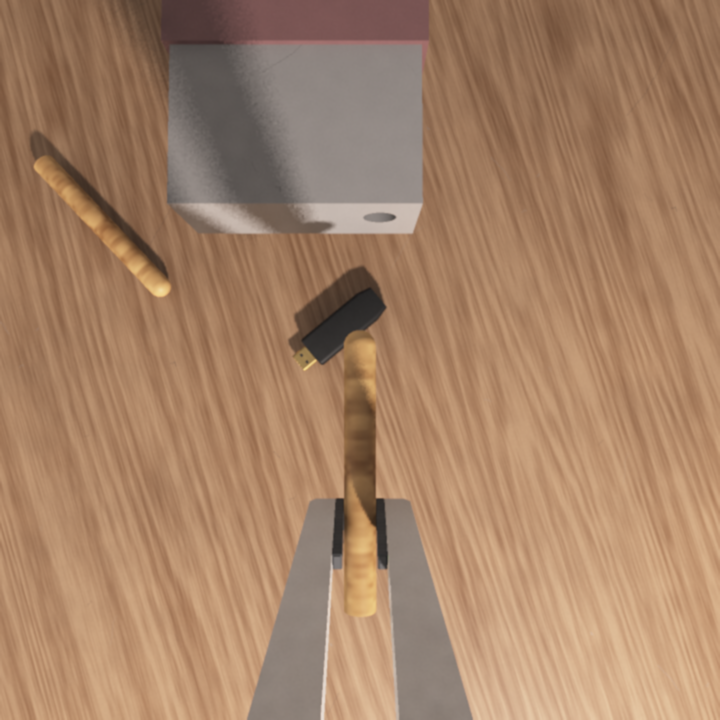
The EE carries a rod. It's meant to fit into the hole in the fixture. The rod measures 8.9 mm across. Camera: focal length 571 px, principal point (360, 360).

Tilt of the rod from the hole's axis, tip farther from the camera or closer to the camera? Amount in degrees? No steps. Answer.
1.4° closer
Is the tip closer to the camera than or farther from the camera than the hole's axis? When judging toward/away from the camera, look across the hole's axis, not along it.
closer
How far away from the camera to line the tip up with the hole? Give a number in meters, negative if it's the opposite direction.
0.0115
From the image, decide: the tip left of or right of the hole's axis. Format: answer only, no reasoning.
left
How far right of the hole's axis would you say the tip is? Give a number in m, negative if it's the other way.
-0.0058
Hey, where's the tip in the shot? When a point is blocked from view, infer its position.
(359, 330)
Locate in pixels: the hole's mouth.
(379, 217)
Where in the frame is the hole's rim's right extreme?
(396, 217)
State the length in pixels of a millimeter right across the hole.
3.3
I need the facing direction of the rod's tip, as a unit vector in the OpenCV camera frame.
[0.00, -1.00, 0.02]
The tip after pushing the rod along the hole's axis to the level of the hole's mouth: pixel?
(359, 205)
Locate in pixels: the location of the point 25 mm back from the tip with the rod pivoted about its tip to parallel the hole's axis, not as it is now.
(359, 421)
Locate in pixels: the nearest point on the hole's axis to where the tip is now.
(379, 334)
